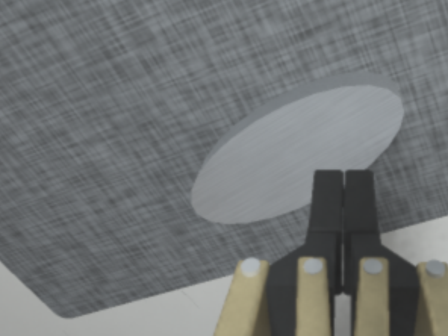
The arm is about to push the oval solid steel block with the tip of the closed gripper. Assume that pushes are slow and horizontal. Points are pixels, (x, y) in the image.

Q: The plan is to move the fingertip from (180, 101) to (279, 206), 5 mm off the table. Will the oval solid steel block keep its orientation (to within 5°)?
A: No.
